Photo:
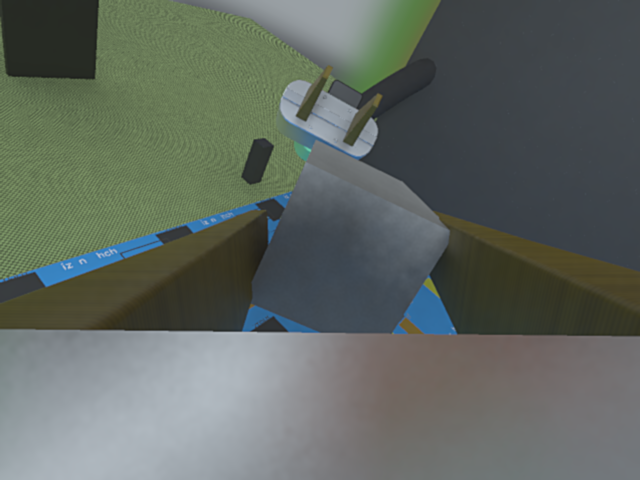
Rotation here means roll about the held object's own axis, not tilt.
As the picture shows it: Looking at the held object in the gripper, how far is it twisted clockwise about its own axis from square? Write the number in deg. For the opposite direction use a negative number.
25.0

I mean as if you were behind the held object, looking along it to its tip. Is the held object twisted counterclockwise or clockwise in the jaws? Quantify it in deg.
25.0° clockwise

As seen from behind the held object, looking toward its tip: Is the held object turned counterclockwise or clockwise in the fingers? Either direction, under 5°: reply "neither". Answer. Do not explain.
clockwise
